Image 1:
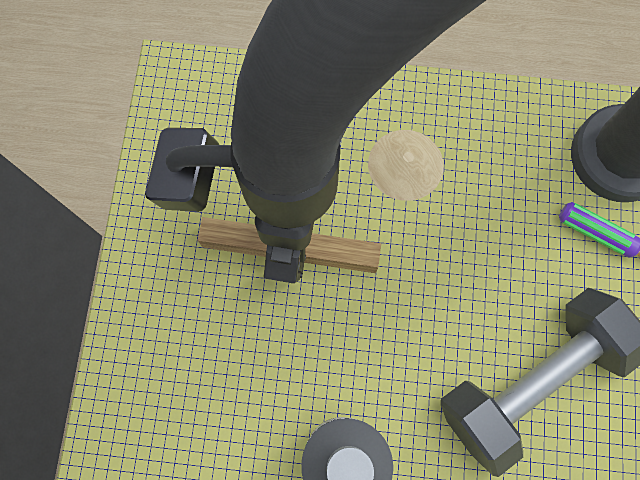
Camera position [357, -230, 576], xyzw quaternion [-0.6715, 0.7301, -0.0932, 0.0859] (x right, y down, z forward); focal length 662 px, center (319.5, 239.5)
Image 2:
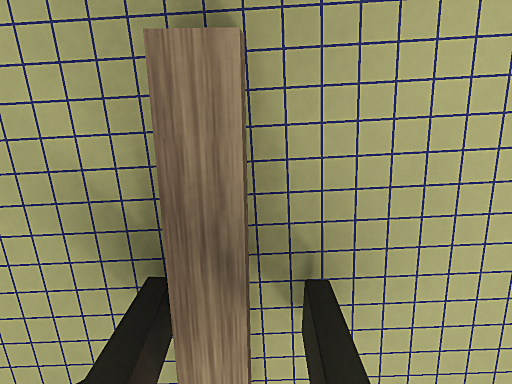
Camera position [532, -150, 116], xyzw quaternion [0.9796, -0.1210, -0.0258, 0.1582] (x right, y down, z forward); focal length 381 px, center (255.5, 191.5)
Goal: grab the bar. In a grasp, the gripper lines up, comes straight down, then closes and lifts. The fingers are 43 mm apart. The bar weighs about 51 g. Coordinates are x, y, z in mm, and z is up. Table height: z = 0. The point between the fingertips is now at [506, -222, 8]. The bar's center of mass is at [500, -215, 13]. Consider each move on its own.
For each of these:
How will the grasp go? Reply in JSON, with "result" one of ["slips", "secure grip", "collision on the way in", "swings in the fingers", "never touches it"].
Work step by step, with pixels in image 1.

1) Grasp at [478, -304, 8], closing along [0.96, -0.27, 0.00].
Open fingertips: [388, 286] and [396, 239]
Their height above the table: 8 mm
Way in: clear.
Between the pads: nothing. They close 2 mm to the side of it.
Answer: {"result": "never touches it"}

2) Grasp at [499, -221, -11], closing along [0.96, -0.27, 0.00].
Open fingertips: [292, 275] and [301, 230]
Their height above the table: -11 mm
Way in: a finger hits the table at [291, 224].
Answer: {"result": "collision on the way in"}
